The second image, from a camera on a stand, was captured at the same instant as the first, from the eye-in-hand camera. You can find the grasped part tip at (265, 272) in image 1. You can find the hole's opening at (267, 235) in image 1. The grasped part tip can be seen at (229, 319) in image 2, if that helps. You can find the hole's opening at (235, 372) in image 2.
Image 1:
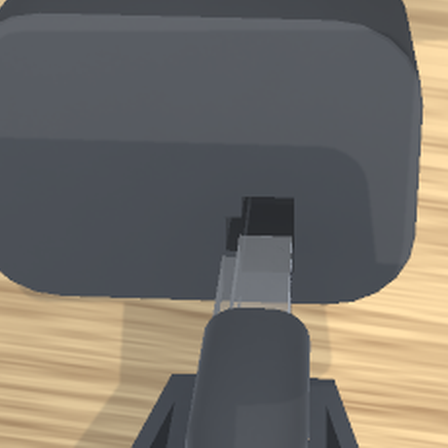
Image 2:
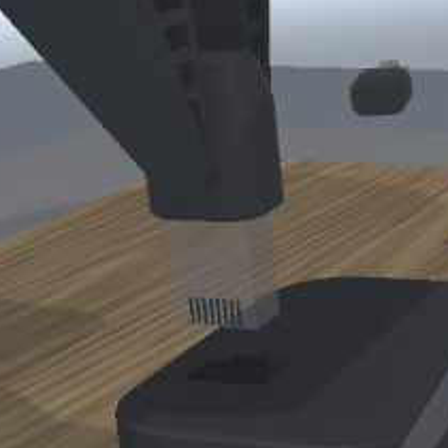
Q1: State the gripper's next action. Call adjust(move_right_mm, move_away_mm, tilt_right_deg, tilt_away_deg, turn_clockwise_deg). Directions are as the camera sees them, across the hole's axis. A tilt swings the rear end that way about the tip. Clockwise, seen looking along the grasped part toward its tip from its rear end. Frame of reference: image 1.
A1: adjust(-0.2, 0.0, 0, 0, 0)
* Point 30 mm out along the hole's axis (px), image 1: (250, 424)
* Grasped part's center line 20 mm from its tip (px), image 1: (253, 402)
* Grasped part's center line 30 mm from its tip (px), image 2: (205, 95)
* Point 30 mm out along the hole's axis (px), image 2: (211, 151)
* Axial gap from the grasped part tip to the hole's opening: 7.4 mm
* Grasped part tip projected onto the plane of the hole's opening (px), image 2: (235, 372)
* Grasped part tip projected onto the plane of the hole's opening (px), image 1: (269, 235)
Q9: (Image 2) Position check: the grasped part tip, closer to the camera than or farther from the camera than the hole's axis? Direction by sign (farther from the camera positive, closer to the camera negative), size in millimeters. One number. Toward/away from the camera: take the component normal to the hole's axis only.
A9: -0.2
